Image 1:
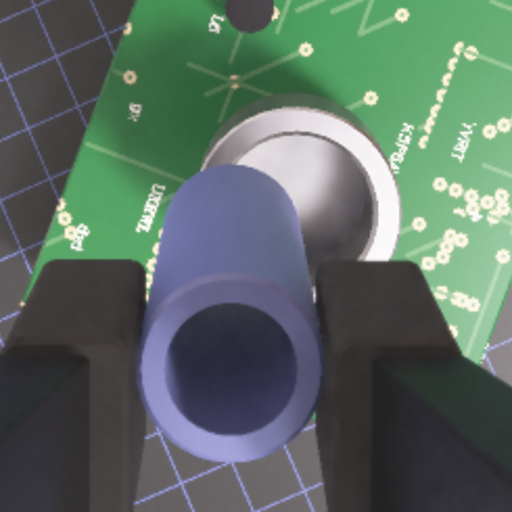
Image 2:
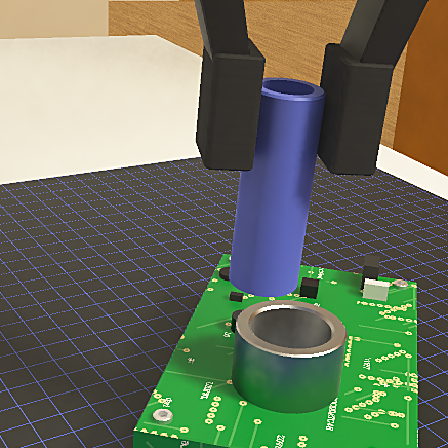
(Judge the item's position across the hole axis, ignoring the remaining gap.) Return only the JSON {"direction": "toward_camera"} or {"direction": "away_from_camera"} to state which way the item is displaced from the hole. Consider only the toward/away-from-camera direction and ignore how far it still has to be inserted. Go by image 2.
{"direction": "toward_camera"}
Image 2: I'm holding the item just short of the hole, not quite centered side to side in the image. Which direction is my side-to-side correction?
Rightward.
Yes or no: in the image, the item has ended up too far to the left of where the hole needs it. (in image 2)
Yes
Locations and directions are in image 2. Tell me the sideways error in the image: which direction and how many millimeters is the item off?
Left, 8.2 mm
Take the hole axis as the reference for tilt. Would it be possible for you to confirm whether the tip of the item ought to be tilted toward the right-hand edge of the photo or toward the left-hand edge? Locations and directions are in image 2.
It ought to be tilted toward the right-hand edge.
